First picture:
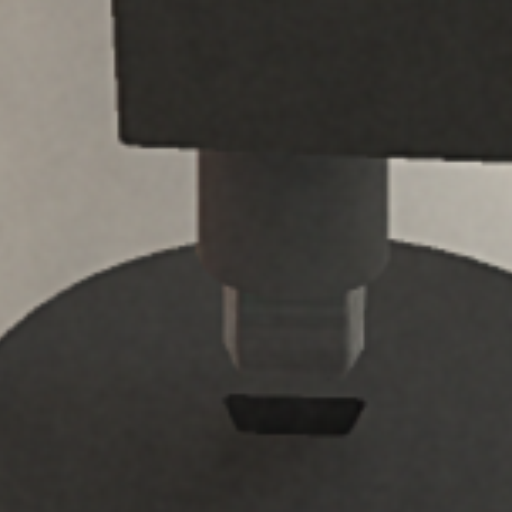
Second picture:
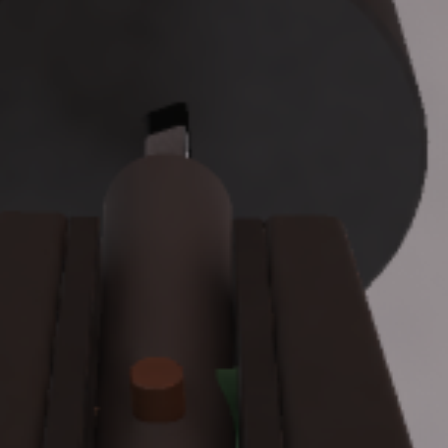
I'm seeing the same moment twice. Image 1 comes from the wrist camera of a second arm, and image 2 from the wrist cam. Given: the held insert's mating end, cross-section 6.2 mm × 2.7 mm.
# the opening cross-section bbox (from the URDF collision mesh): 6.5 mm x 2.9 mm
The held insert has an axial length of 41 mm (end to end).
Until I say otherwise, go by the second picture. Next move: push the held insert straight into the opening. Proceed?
Yes. It's lined up and straight, so push it straight in.
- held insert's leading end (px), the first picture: [293, 362]
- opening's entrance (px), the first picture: [293, 415]
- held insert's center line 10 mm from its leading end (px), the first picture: [292, 162]
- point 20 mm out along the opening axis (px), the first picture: [293, 7]
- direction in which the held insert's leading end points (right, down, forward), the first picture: [0.03, 0.92, 0.39]
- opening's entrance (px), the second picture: [168, 146]
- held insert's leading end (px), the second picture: [167, 167]
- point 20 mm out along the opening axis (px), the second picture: [166, 321]
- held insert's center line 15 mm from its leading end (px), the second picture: [166, 298]
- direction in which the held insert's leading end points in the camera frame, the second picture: [0.12, -0.33, 0.94]
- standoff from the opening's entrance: 2.8 mm
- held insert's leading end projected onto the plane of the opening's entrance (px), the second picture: [168, 145]
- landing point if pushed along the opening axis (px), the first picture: [293, 415]
